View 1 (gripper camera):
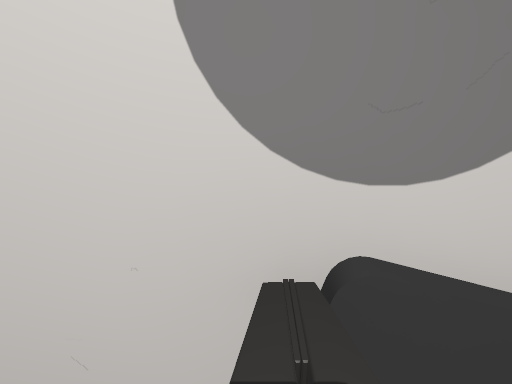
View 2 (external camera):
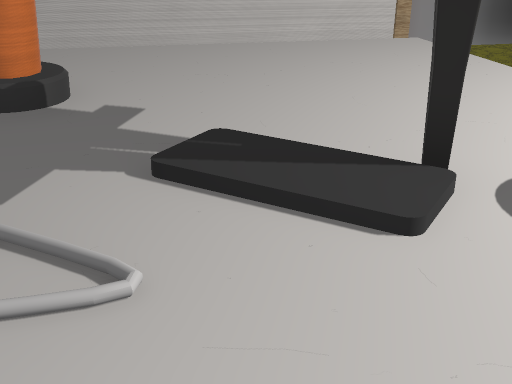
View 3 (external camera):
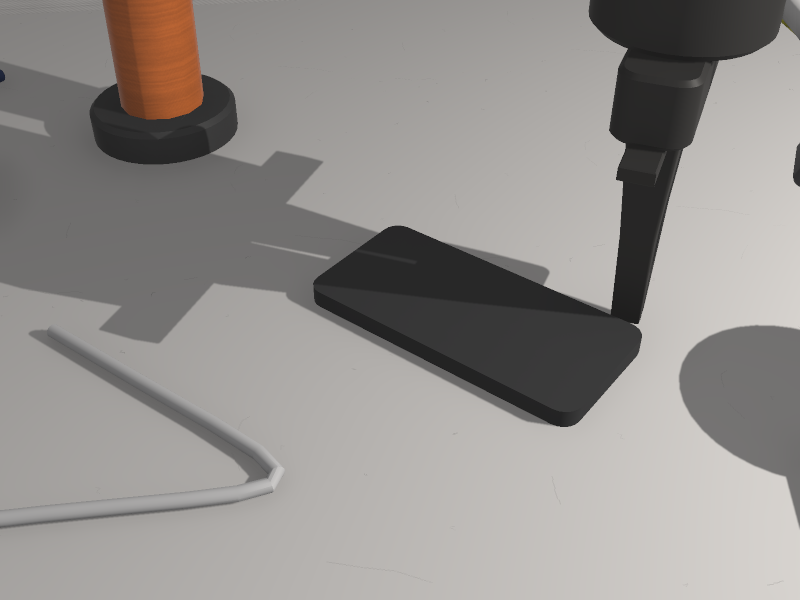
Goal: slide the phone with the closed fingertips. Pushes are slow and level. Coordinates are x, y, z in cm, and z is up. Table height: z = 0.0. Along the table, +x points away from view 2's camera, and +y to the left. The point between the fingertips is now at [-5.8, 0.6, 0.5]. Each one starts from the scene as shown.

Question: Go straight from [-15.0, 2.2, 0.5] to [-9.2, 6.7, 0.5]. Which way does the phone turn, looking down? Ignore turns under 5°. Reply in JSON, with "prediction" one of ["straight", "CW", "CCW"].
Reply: {"prediction": "straight"}

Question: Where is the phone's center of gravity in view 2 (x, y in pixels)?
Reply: [299, 173]

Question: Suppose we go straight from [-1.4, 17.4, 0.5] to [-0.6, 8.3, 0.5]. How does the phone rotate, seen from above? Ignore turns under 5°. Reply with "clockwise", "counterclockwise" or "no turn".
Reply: clockwise
